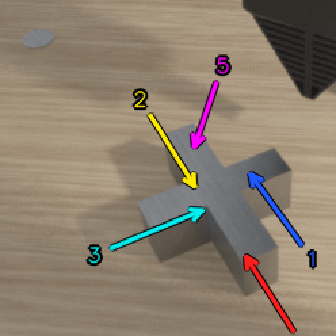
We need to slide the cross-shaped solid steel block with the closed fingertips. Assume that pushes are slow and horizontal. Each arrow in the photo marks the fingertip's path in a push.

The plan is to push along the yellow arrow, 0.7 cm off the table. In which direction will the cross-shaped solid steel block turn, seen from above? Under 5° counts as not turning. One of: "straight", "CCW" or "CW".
straight
